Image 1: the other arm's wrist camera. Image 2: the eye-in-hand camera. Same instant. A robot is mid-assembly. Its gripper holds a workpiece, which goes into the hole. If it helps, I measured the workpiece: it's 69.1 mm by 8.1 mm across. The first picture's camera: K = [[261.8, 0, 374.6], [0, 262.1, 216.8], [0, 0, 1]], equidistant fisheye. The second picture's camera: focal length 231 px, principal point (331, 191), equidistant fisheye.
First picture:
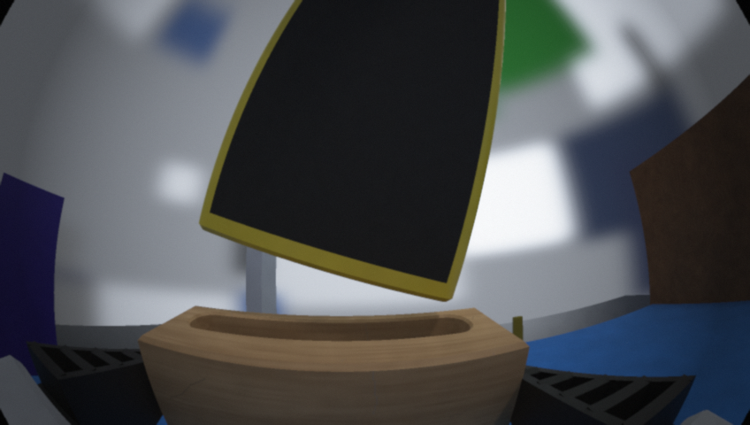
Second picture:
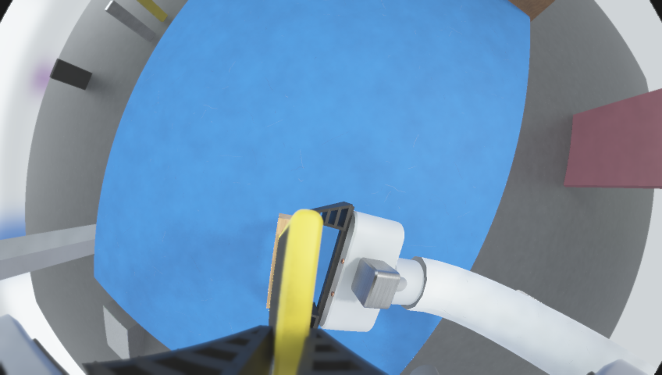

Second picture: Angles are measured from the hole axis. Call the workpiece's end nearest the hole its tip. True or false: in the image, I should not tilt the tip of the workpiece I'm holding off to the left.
True
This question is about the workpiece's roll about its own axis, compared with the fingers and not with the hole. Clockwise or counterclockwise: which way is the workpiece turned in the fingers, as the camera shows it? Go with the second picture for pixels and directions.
clockwise
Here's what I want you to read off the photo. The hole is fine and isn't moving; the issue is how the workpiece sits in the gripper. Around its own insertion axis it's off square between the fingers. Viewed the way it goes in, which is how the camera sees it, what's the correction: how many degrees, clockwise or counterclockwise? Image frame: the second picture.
8 degrees counterclockwise
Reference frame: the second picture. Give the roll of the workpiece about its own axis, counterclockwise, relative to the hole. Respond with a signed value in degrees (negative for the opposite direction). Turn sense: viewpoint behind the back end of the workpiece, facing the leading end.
0
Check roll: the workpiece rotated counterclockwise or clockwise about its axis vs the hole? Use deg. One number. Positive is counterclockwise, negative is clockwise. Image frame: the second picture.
0
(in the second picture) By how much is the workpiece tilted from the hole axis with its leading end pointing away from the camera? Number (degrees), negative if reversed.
16
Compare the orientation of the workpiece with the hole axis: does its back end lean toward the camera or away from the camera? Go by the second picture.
Toward
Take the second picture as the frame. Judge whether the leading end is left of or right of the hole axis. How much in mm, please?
Left, 4 mm
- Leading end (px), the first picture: (319, 267)
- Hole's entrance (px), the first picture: (323, 329)
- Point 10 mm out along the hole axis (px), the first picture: (321, 289)
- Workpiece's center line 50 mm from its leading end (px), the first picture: (376, 83)
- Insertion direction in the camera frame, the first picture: [0.00, 1.00, -0.01]
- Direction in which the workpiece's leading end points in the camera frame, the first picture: [-0.28, 0.96, -0.04]
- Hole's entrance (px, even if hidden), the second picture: (283, 269)
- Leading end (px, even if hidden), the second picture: (278, 276)
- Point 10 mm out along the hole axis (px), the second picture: (283, 273)
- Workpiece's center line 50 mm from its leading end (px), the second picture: (280, 286)
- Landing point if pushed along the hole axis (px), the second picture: (278, 269)
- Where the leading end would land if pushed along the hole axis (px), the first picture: (321, 323)
